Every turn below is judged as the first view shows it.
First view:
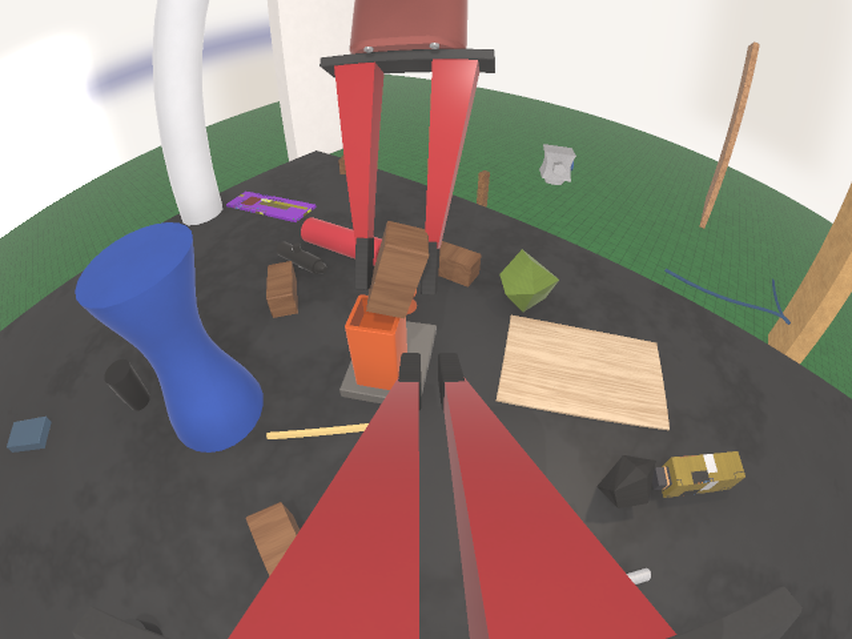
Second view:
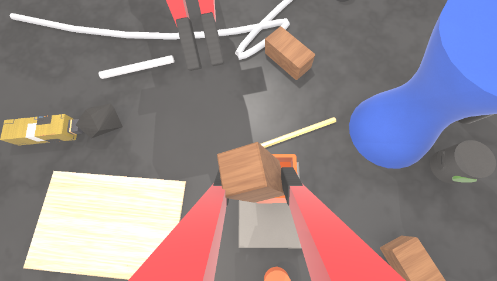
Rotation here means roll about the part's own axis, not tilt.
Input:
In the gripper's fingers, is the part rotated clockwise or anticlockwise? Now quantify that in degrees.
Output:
Anticlockwise, 12°
